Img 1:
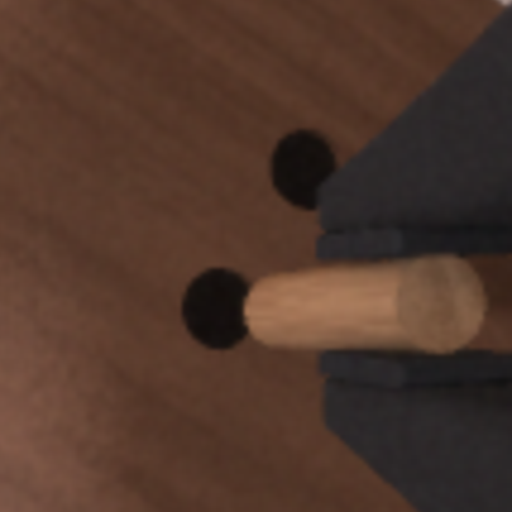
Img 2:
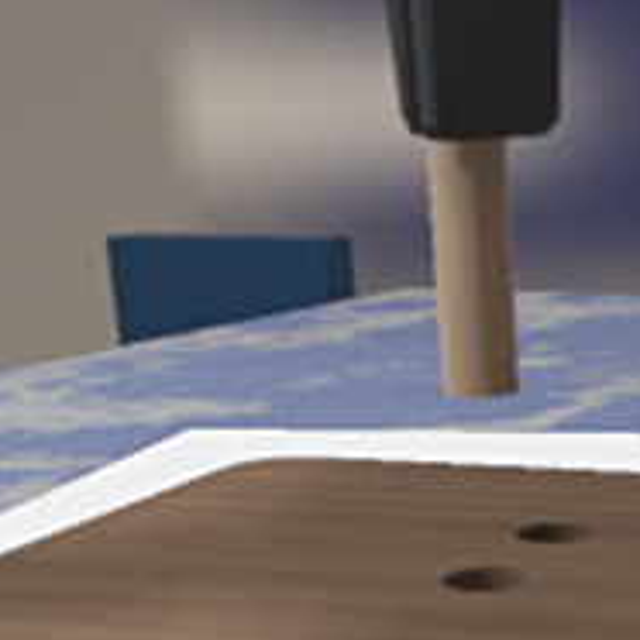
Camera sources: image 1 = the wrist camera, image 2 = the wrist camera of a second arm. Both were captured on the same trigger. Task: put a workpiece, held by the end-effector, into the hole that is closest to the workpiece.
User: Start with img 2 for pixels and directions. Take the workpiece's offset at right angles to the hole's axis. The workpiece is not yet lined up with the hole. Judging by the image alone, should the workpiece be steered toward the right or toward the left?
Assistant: Toward the left
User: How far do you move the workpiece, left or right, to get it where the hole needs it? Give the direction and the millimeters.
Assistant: 1 mm left
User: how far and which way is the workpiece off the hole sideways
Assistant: 1 mm right
